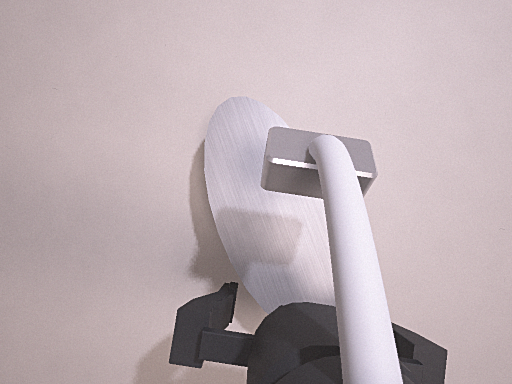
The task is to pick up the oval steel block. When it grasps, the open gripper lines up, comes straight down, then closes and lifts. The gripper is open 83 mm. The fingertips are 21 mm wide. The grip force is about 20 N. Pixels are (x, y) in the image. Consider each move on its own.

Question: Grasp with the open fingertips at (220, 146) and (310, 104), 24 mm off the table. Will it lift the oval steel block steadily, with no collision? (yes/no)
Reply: no

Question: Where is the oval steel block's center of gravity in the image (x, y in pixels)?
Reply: (271, 211)

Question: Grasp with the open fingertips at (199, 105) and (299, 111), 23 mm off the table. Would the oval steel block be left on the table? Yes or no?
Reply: Yes
